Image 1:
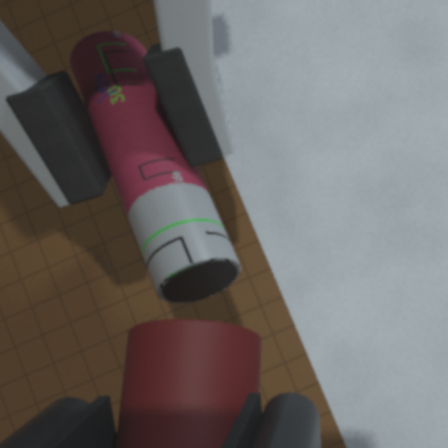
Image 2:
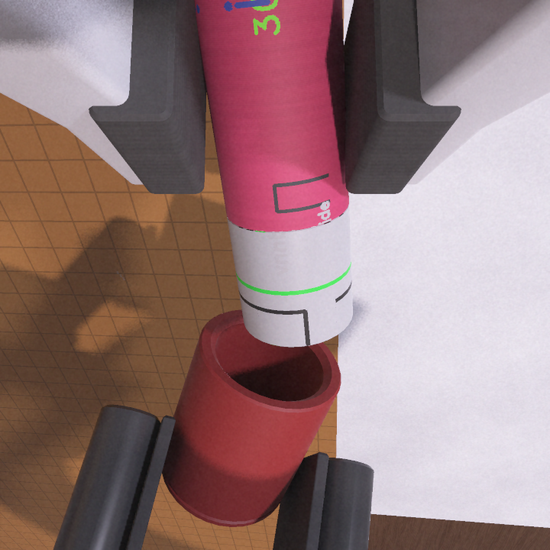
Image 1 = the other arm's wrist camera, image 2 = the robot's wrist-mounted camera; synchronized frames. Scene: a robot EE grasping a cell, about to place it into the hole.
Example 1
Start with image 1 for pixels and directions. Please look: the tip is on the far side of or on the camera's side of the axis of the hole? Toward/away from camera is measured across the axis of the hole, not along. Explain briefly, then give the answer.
Image 1: tip at (201, 283), hole at (197, 335)
Image 2: tip at (297, 315), hole at (272, 354)
Let g be the gap along the axis, d the offset away from image 1's camera, and s the offset to the right in image 1
s ≈ 0.0 mm
In image 1 it looks 11.4 mm out along the axis: 0.97 g - 0.24 d = 11.4
In image 2 it looks 7.6 mm out along the axis: 0.81 g + 0.5 d + 0.32 s = 7.6
Solving: g = 11.1 mm, d = -2.7 mm
=> Camera's side

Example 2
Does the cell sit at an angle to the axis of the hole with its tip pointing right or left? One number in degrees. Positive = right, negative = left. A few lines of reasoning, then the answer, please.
Tip at (201, 283)
50 mm back along its center line: (129, 107)
If it were straight, that would be at (215, 89)
The difference has a component of 87.0 px left
At about 4.47 px/mm, that's 87.0 / 4.47 = 19.5 mm
Its back end leans asin(19.5 / 50) = 23° that way, so its tip points right
=> 23

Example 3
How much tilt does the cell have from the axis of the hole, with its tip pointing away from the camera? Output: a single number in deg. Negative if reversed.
-9
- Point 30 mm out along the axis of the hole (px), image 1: (206, 209)
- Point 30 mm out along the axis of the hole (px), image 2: (333, 208)
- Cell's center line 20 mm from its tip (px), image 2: (287, 203)
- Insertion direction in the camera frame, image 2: [-0.32, 0.82, 0.47]
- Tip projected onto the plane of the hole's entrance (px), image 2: (276, 364)
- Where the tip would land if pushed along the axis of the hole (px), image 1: (197, 332)

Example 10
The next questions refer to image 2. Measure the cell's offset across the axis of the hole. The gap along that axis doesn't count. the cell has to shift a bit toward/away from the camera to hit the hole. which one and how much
away, 2.2 mm

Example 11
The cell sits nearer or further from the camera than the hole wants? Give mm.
Nearer, 2.2 mm.
